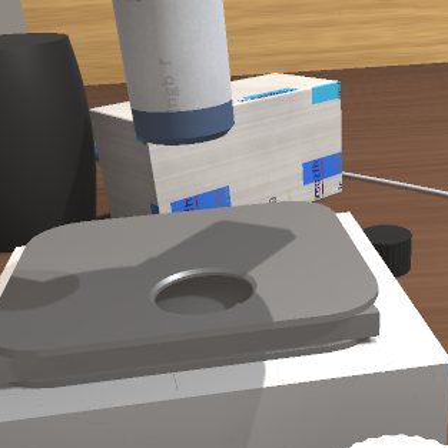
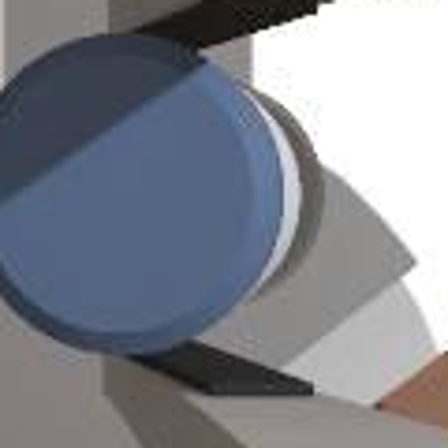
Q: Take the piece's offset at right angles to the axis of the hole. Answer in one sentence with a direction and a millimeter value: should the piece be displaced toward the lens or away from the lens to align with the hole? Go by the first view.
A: It should be displaced 1.1 mm away from the lens.
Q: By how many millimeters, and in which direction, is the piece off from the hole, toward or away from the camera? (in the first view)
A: 1.1 mm toward the camera
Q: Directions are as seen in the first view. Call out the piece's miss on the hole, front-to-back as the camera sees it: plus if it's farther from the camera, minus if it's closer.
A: -1.1 mm
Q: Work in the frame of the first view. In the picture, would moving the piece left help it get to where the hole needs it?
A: Yes
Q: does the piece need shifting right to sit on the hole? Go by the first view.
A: no
